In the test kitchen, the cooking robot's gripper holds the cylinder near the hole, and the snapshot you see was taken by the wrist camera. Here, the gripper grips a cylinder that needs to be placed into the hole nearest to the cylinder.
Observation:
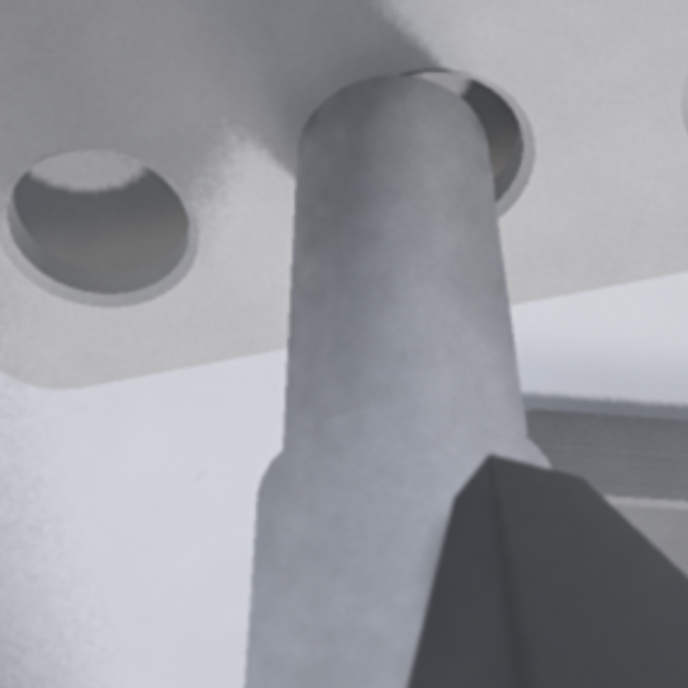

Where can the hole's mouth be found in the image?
[429, 161]
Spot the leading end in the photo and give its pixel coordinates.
[392, 160]
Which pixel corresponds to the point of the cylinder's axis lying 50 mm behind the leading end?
[402, 410]
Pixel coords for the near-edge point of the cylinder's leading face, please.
[382, 76]
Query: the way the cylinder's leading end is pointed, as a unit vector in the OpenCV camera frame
[0.01, -0.73, 0.69]
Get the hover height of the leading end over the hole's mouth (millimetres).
2.7 mm
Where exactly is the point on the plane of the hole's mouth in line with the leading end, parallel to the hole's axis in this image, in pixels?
[391, 149]
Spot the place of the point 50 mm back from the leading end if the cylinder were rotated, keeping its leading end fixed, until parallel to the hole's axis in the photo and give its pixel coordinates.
[414, 413]
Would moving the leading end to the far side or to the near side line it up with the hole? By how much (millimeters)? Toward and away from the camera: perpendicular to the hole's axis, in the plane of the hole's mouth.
far side, 3.1 mm
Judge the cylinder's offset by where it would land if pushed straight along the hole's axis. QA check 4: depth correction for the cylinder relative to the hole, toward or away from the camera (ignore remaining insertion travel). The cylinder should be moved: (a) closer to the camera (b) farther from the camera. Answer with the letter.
b
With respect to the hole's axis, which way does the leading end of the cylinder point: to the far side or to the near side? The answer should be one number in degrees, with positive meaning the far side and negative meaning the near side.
1
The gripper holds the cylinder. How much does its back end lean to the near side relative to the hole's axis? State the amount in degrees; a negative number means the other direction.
1
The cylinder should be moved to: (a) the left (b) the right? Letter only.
b
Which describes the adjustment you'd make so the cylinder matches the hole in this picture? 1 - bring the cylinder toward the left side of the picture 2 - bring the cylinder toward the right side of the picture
2
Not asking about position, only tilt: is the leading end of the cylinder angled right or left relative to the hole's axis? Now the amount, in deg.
right, 1 degree
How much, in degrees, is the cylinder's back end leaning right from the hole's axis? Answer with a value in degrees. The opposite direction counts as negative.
-1
